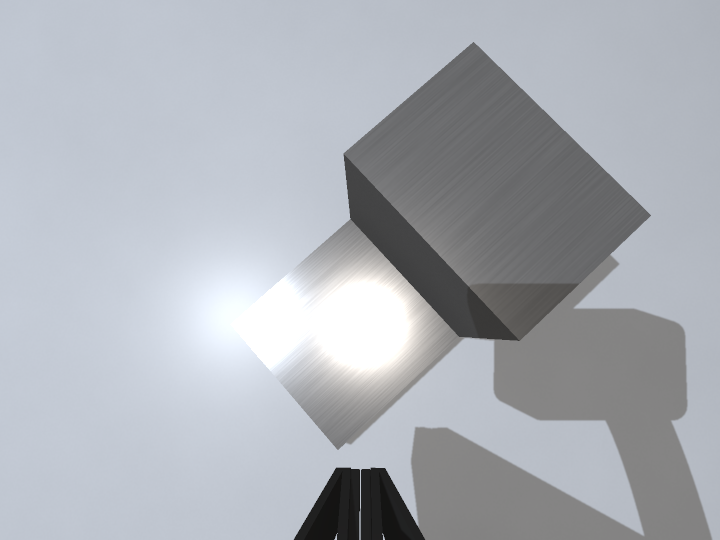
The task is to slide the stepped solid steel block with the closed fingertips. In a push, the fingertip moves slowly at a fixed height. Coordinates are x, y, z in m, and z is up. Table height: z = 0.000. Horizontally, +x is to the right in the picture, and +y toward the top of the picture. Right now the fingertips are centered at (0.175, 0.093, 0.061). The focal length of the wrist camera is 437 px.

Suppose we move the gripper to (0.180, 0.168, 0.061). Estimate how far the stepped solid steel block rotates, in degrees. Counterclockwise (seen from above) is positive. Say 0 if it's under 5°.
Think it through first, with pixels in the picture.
The push goes from (360, 491) to (382, 144).
In the picture, it goes mostly up.
The center of mass is at (435, 245). Projected to the push's height, it's at (459, 217).
The push's line passes left of the center of mass.
Pushing up, left of the center of mass, turns it clockwise.
Answer: -21

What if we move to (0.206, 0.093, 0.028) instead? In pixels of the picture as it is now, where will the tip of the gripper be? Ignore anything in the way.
(470, 448)

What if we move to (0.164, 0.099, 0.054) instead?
(308, 451)

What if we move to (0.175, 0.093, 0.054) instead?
(360, 480)
